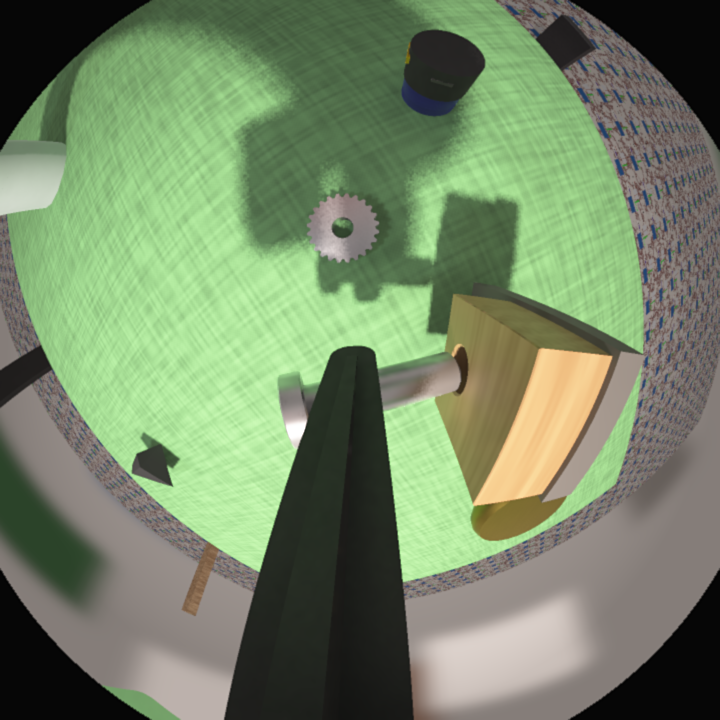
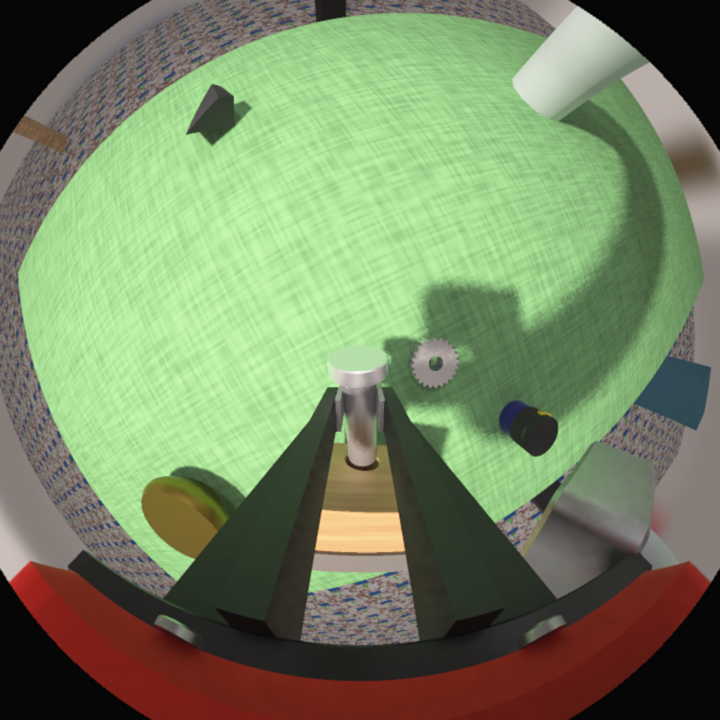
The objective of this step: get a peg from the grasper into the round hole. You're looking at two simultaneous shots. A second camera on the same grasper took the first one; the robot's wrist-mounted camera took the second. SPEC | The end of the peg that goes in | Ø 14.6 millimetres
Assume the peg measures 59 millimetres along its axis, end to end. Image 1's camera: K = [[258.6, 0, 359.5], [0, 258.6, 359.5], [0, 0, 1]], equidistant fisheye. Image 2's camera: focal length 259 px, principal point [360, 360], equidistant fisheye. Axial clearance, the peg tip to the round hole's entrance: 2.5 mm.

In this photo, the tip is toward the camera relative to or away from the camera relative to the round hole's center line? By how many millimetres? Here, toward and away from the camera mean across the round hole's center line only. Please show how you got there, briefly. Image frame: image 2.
Image 2: tip at [362, 457], round hole at [362, 460]
Image 1: tip at [451, 370], round hole at [457, 370]
Let g be the gap along the axis, d the offset away from image 2's camera, and s the offset to the right in image 2
s ≈ 0.0 mm
In image 2 it looks 1.9 mm out along the axis: 0.85 g + 0.53 d = 1.9
In image 1 it looks 0.3 mm across the axis (down is positive): -0.56 d - 0.83 s = 0.3
Solving: g = 2.6 mm, d = -0.5 mm
Answer: Toward, 0.5 mm

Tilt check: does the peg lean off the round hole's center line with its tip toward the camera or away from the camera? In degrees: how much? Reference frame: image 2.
Away, 18 degrees

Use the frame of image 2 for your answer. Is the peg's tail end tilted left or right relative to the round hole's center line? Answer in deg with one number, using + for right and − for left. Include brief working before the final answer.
Tip at [362, 457]
50 mm back along its center line: [358, 376]
If it were straight, that would be at [374, 364]
The difference has a component of 13.7 px left
At about 2.27 px/mm, that's 13.7 / 2.27 = 6.0 mm
Its tail end leans asin(6.0 / 50) = 7° that way, so its tip points right
Answer: -7
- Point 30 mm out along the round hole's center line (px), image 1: [376, 366]
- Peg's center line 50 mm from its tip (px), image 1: [314, 406]
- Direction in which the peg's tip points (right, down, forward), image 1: [0.96, -0.22, 0.19]
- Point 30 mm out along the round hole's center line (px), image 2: [369, 409]
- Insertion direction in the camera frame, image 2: [-0.11, 0.98, 0.18]
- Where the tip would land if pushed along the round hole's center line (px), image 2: [362, 461]
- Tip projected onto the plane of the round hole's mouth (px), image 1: [458, 370]

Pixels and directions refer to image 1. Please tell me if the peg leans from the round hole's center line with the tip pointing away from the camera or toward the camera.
Away
